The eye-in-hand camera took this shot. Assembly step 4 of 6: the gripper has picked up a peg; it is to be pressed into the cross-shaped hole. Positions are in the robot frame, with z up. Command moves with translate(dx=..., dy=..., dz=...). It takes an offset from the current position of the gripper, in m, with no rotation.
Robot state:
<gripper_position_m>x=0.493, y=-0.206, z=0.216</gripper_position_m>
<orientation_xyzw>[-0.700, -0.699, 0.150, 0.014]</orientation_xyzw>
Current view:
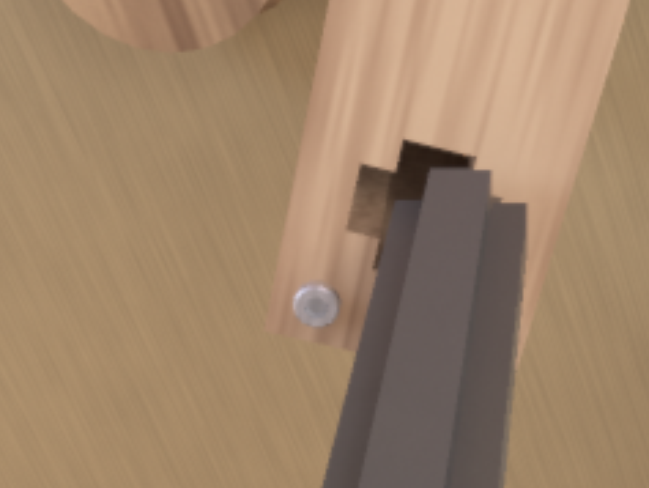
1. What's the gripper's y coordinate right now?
-0.206
